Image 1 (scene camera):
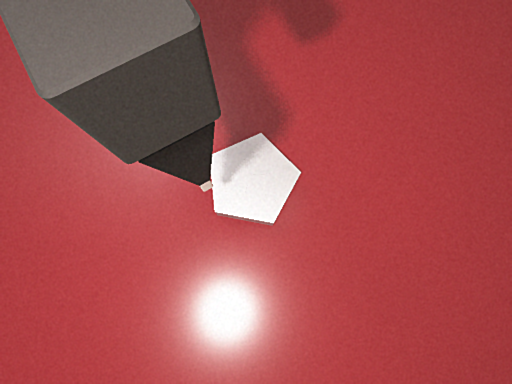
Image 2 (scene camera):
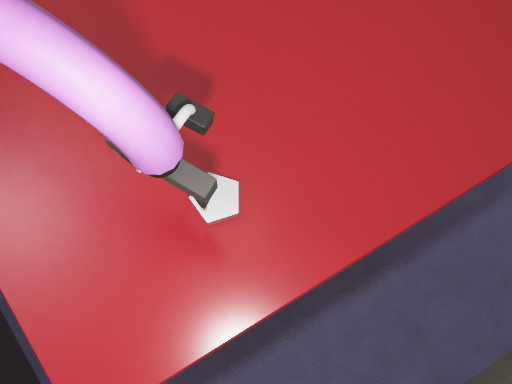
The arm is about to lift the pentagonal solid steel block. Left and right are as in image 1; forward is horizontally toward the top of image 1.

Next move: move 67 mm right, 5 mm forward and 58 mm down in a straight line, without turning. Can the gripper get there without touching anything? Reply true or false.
true
